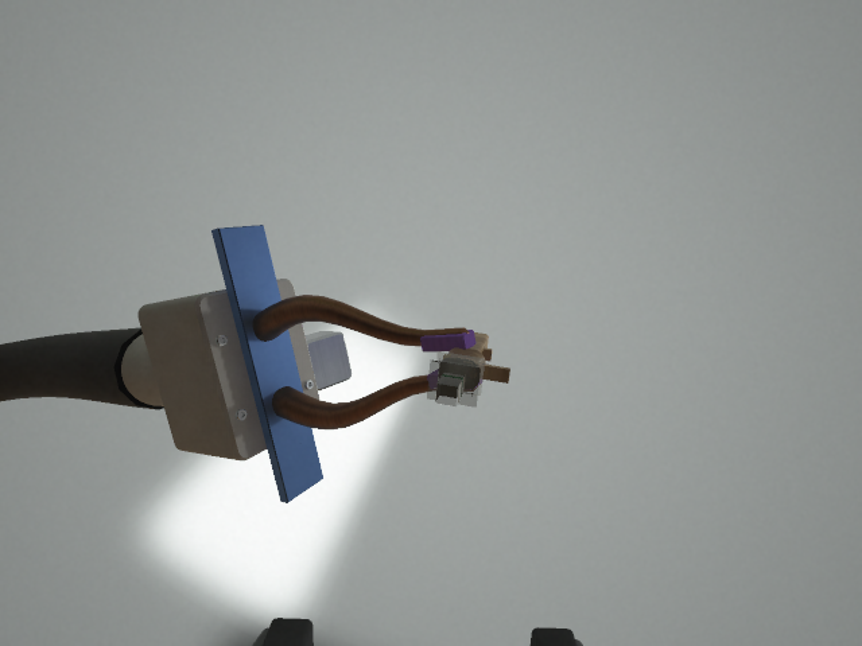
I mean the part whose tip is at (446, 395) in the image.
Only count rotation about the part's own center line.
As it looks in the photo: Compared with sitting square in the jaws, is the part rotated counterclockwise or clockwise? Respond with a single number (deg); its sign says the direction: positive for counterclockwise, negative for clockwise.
-16
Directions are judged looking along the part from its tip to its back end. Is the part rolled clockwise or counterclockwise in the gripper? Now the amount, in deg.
16 deg clockwise
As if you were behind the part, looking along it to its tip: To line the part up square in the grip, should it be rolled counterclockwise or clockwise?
clockwise
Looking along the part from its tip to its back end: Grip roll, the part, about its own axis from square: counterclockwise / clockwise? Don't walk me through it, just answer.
clockwise
